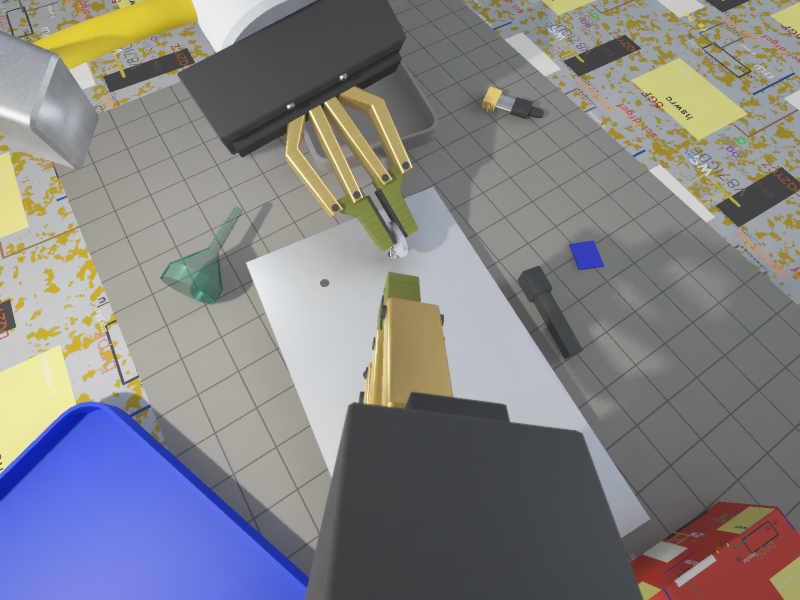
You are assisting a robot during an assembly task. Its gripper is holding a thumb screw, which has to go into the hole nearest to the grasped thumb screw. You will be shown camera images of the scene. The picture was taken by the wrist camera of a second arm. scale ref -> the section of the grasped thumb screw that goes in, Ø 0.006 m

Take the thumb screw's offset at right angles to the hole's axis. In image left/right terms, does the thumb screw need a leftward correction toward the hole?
Yes
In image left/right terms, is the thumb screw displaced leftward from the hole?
No
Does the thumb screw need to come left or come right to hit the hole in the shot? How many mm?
Left, 1.3 mm
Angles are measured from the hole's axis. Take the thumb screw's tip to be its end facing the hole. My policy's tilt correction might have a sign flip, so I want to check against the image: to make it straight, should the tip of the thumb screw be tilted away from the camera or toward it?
The tip should be tilted away from the camera.
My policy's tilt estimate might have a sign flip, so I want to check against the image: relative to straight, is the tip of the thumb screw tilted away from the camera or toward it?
The tip is tilted toward the camera.
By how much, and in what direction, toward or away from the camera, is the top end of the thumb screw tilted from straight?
4° away from the camera
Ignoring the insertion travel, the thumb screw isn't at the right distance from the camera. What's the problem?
It's too close to the camera.
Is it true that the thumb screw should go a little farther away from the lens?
Yes
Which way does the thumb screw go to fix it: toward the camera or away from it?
Away from the camera, 2.3 mm.
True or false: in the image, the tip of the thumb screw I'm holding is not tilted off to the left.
False
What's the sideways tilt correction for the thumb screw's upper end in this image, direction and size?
Left, 6°
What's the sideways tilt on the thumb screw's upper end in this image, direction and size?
Right, 6°
